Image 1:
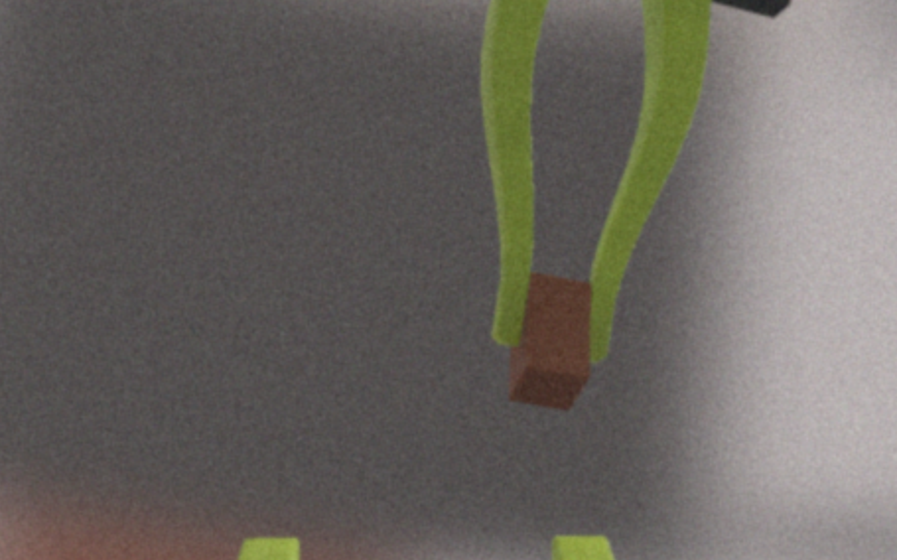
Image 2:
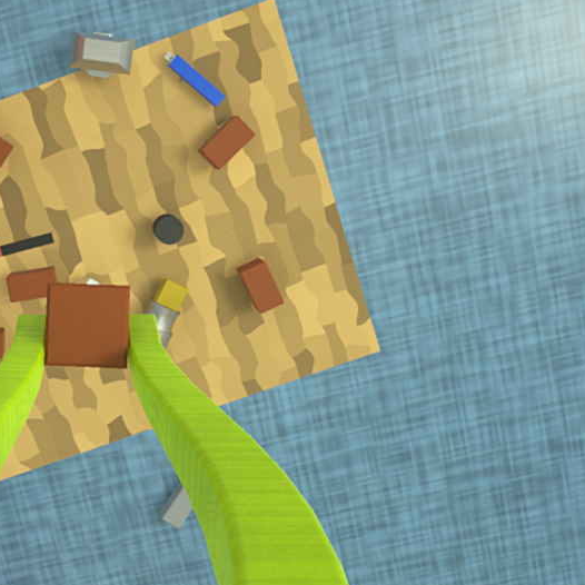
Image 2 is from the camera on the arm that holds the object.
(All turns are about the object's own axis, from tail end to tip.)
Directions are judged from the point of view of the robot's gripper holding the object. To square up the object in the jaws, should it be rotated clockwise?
no
